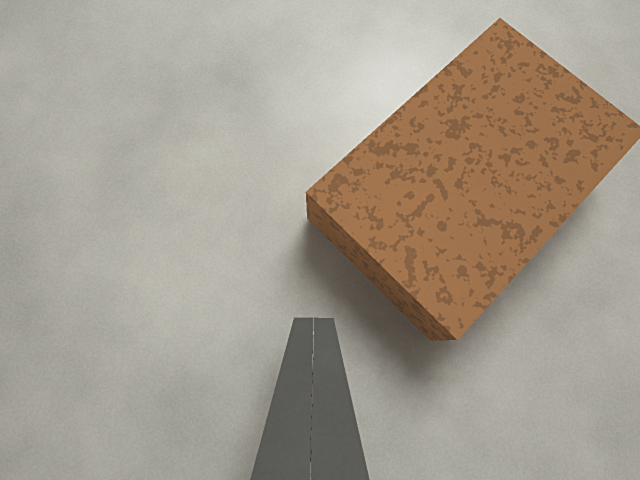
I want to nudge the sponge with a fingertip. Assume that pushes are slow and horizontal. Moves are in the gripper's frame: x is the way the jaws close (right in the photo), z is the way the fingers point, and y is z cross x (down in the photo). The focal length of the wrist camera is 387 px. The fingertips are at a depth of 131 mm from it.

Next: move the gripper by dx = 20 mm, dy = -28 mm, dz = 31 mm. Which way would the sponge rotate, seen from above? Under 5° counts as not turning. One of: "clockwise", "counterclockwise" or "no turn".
clockwise

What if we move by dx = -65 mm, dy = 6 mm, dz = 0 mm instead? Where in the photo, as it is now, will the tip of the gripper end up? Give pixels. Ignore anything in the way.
(123, 336)
